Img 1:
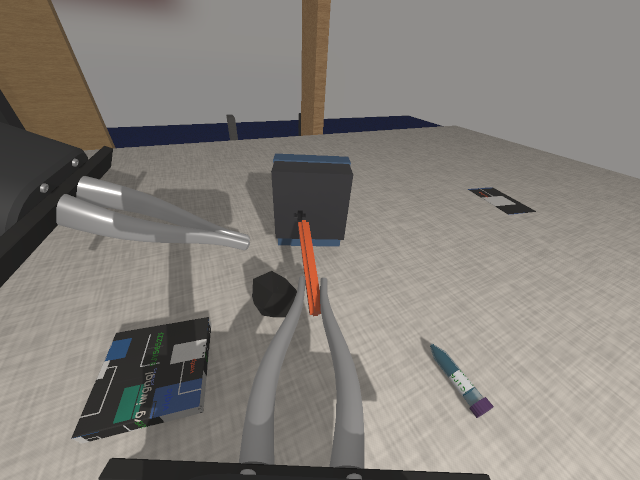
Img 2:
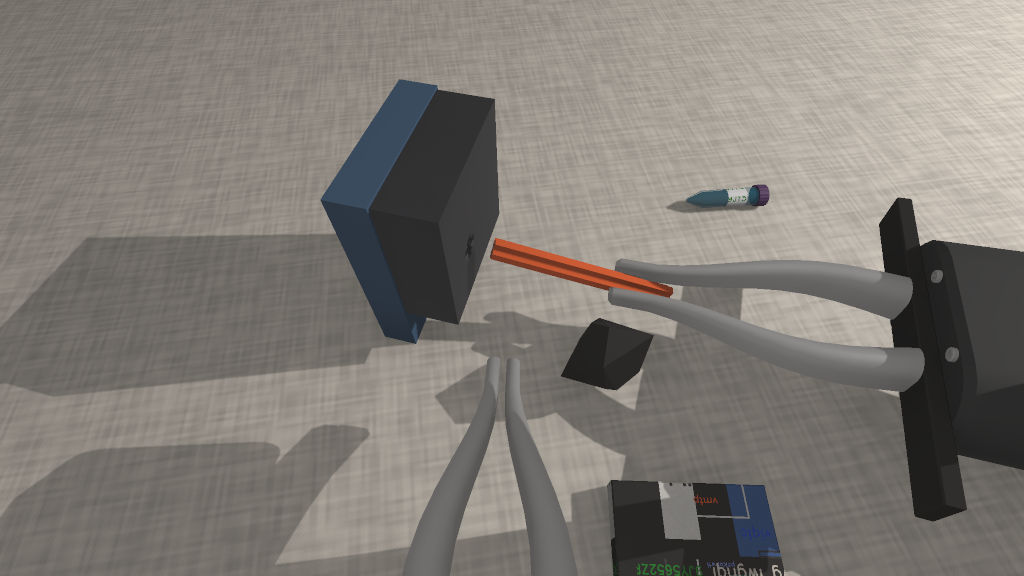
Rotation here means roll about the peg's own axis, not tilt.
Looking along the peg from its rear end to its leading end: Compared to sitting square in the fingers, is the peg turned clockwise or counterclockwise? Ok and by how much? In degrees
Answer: Clockwise, 6°
